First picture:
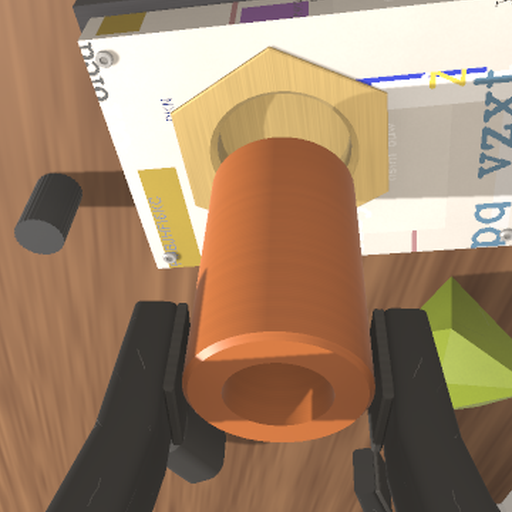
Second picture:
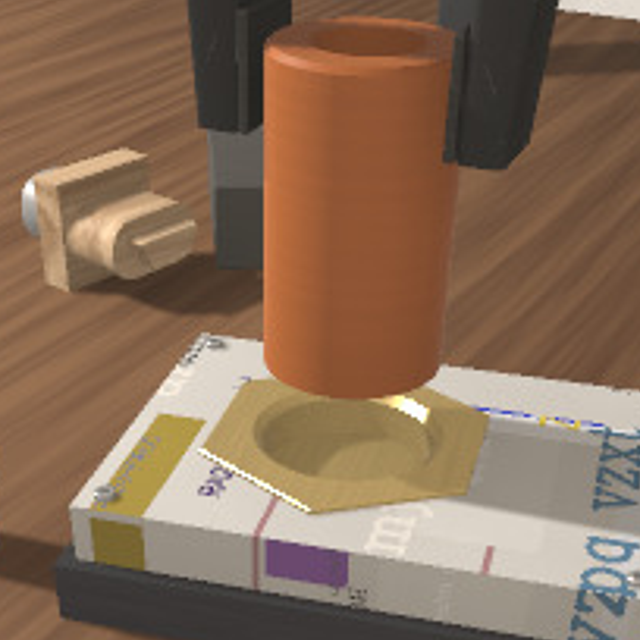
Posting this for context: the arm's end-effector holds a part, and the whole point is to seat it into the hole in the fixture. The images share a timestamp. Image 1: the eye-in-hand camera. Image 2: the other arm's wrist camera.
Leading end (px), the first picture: (283, 194)
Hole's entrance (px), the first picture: (284, 155)
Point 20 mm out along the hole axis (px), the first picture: (283, 202)
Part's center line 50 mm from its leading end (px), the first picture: (279, 355)
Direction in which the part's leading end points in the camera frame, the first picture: [0.03, -0.64, 0.76]
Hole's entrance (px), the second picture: (348, 431)
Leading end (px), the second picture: (352, 357)
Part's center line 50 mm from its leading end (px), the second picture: (365, 97)
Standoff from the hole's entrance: 1.71 cm
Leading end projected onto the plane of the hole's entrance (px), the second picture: (348, 431)
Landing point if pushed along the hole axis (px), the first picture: (284, 155)
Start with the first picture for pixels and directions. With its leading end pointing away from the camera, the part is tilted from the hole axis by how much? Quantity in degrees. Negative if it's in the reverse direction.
0
